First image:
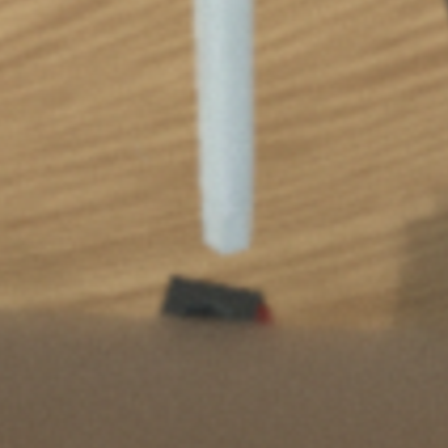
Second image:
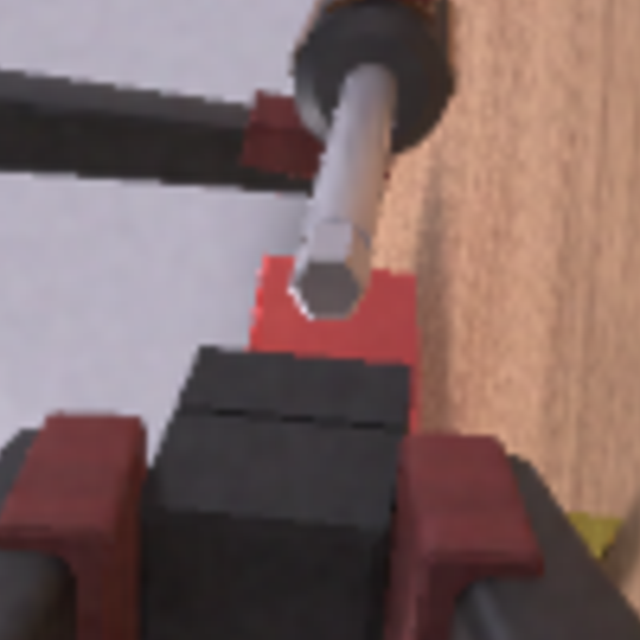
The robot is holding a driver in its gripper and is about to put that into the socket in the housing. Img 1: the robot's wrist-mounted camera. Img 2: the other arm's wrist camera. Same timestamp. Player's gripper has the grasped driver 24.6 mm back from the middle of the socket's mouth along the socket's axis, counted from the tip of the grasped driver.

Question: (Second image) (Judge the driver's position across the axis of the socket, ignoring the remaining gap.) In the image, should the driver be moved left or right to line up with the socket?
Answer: Right
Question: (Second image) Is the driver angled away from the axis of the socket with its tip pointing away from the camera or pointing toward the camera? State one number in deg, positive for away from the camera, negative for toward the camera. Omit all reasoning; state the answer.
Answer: -6
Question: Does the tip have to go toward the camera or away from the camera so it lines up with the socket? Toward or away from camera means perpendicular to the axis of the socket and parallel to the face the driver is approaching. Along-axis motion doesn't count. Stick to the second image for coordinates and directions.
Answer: Away
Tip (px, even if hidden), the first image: (228, 237)
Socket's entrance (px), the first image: (205, 318)
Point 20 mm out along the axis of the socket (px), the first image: (215, 248)
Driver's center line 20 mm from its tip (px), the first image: (227, 152)
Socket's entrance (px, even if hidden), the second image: (303, 442)
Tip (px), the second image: (328, 289)
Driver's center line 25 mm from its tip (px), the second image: (345, 209)
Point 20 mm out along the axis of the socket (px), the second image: (333, 330)
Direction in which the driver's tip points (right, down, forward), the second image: [-0.11, 0.38, -0.92]
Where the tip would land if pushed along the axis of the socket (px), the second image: (290, 420)
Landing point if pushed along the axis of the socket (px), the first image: (215, 325)
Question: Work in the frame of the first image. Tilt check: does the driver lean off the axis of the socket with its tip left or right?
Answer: Right
